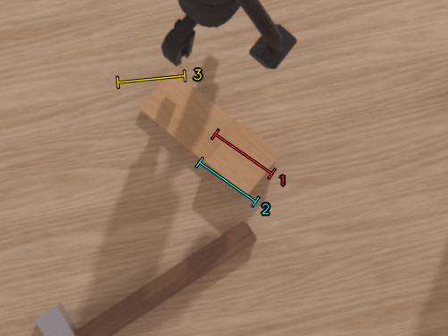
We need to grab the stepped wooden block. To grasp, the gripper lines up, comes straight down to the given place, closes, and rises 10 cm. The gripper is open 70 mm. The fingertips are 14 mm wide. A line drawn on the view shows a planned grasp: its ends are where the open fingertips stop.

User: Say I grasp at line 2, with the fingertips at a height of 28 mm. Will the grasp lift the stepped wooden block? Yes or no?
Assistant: Yes
